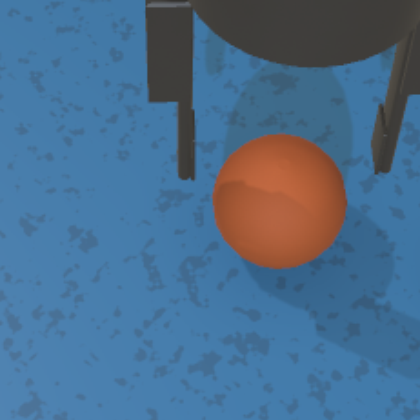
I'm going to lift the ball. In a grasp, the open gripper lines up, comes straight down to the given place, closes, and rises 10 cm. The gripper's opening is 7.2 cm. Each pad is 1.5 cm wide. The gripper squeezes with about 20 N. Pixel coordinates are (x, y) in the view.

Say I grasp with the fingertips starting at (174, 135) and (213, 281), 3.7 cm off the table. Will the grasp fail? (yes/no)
yes
